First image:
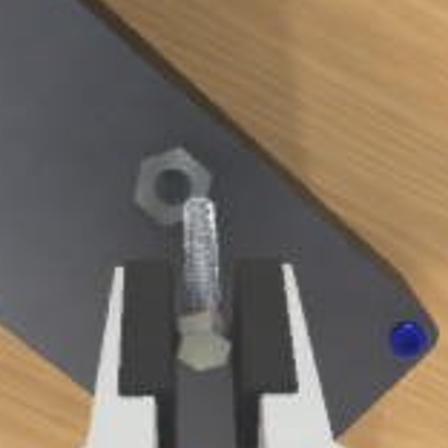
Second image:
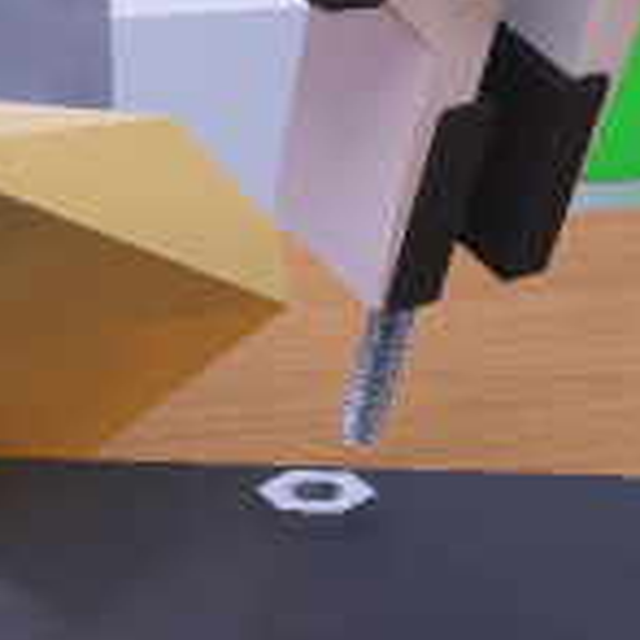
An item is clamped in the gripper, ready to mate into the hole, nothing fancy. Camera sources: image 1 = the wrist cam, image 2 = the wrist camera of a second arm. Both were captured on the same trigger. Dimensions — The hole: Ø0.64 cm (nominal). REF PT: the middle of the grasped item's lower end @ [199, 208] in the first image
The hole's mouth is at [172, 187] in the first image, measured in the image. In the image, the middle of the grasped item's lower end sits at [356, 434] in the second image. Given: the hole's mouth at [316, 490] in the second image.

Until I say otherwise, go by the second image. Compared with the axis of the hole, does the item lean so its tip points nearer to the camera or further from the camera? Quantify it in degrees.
Further, 17 degrees

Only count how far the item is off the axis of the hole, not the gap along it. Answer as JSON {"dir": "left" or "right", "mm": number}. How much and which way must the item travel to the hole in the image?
{"dir": "left", "mm": 4}

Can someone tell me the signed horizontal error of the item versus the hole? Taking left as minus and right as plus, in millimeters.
+4 mm

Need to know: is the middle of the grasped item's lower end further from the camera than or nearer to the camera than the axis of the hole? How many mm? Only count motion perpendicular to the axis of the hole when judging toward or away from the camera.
Further, 1 mm

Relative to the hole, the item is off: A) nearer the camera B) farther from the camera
B
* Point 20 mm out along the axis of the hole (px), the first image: [174, 221]
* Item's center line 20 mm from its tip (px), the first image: [202, 290]
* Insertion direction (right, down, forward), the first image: [-0.03, -0.39, 0.92]
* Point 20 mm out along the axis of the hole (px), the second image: [317, 321]
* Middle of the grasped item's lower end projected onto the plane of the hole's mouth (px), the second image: [355, 487]
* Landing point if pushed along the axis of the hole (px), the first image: [198, 198]

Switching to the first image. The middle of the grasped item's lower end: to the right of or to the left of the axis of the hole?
Right

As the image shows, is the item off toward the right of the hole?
Yes
